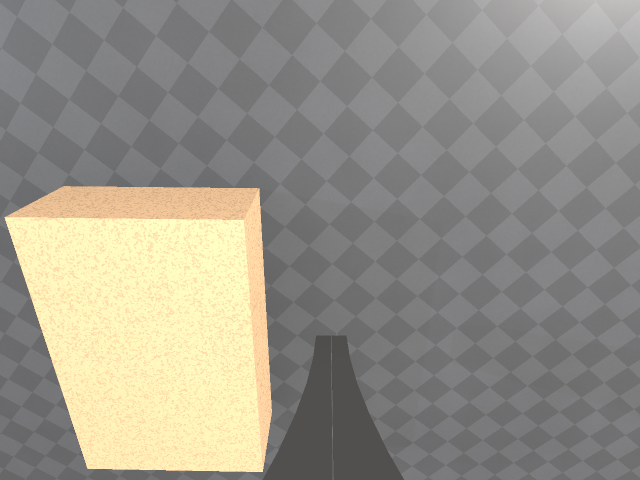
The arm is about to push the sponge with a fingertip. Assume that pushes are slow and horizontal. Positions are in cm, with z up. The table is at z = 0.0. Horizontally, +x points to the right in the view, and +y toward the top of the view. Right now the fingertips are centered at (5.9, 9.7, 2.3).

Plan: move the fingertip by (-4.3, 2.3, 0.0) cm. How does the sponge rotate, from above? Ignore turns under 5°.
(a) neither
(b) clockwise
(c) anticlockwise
c
